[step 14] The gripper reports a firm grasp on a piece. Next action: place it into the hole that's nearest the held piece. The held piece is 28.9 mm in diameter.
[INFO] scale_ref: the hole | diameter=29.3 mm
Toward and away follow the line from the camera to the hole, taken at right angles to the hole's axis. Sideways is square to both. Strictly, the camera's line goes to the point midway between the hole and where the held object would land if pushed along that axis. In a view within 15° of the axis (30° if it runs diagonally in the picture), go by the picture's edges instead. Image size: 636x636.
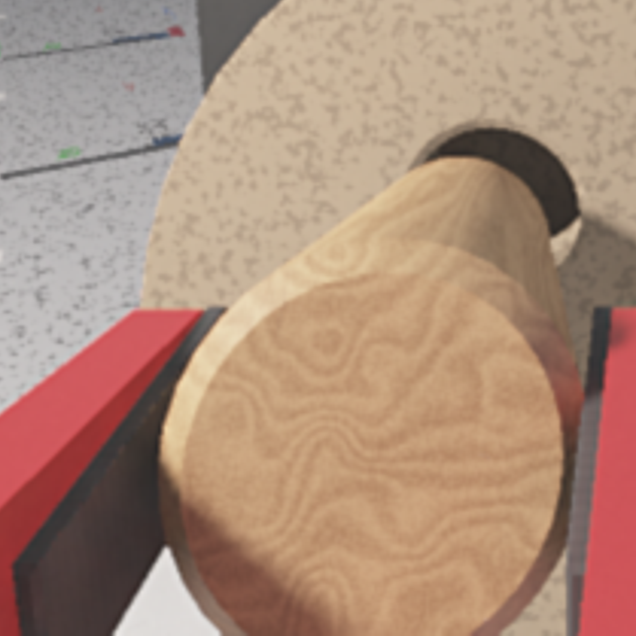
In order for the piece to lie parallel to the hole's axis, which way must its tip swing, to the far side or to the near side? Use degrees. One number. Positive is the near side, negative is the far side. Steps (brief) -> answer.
Tip at (457, 251)
50 mm back along its center line: (432, 317)
If it were straight, that would be at (340, 457)
The difference has a component of 146.9 px to the near side
At about 8.19 px/mm, that's 146.9 / 8.19 = 17.9 mm
Its back end leans asin(17.9 / 50) = 21° that way, so its tip points to the far side
Answer: 21

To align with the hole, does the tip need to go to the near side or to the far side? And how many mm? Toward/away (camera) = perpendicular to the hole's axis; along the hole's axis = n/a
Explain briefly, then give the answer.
Tip at (457, 251), hole at (494, 211)
Gap along the axis ≈ 12.7 mm
Pushed straight in, it lands at (477, 216)
Its miss has a component of 12.3 px to the far side
Scale that way ≈ 5.53 px/mm
Offset = 12.3 / 5.53 = 2.2 mm
Answer: 2.2 mm to the near side
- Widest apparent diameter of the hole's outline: 173 px
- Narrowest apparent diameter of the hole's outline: 161 px
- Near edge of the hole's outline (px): (533, 140)
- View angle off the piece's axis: 9°
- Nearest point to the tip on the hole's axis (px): (475, 246)
